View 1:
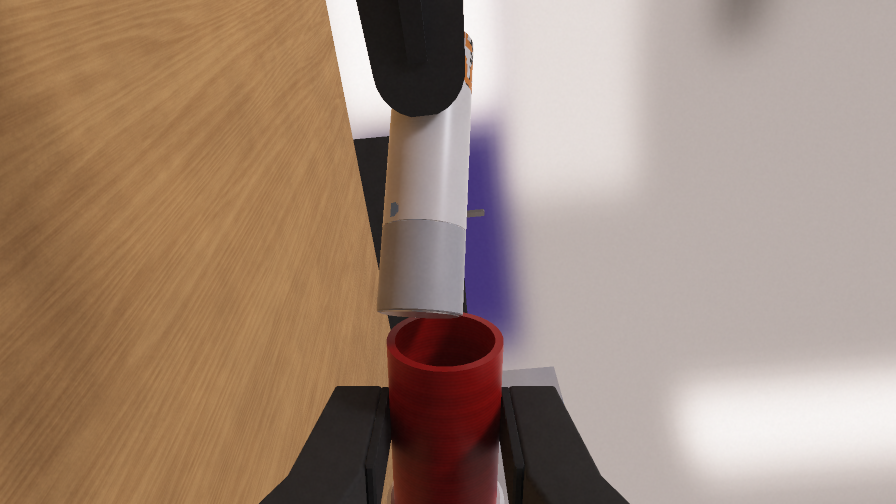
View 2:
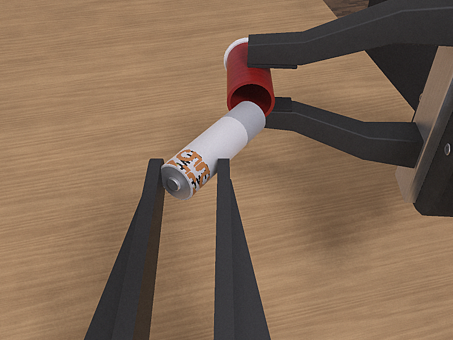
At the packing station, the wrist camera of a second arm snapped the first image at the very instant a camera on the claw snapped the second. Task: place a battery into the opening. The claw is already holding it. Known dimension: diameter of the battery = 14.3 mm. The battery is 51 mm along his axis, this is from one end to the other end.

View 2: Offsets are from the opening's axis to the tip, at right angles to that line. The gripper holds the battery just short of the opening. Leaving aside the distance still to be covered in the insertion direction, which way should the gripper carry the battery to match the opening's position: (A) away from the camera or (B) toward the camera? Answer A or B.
B
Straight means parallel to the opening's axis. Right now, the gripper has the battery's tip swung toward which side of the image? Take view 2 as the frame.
Right
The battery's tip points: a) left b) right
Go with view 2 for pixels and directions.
b
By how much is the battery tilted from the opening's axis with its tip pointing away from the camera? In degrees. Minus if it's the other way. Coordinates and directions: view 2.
7
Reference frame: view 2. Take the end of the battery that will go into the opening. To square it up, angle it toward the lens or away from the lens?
Toward the lens
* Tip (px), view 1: (419, 315)
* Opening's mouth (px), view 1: (445, 338)
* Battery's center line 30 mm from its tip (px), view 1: (429, 145)
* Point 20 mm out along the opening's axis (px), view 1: (444, 225)
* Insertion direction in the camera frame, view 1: [0.00, 0.93, 0.36]
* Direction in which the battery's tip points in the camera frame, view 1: [-0.05, 0.98, -0.20]
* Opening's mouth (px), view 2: (250, 102)
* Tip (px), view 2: (250, 116)
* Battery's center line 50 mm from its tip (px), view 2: (174, 183)
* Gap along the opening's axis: 4 mm
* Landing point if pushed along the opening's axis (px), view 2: (250, 110)
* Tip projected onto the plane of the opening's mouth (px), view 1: (420, 337)
